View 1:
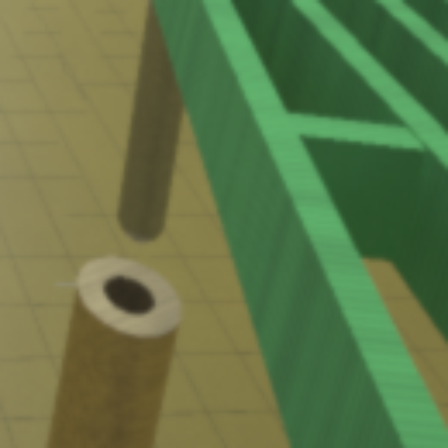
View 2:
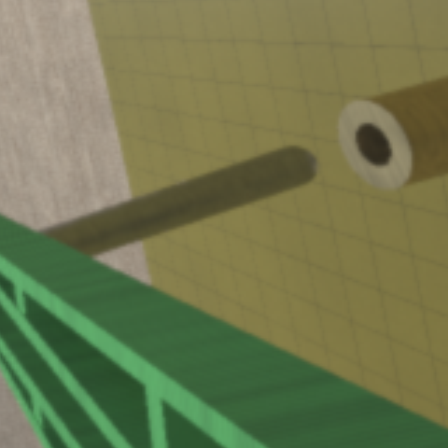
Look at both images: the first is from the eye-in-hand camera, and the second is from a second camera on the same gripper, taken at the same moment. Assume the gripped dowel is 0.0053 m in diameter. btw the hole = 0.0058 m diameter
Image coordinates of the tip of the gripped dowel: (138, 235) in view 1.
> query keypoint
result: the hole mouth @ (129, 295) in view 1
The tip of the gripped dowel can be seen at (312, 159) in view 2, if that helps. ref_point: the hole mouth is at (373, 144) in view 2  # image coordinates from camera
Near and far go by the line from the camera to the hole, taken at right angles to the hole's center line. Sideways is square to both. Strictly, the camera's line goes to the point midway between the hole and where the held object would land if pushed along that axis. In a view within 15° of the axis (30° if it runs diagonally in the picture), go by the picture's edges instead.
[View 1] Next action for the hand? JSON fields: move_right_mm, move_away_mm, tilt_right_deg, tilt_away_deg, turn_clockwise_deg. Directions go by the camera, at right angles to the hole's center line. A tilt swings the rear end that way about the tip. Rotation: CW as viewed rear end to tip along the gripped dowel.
{"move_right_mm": 0.3, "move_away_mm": -0.5, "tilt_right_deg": 2, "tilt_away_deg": 3, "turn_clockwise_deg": 0}
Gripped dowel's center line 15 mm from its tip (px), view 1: (155, 122)
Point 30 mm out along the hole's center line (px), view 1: (175, 63)
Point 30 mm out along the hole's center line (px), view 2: (144, 207)
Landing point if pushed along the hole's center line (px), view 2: (369, 144)
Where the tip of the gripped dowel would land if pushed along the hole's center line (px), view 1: (127, 291)
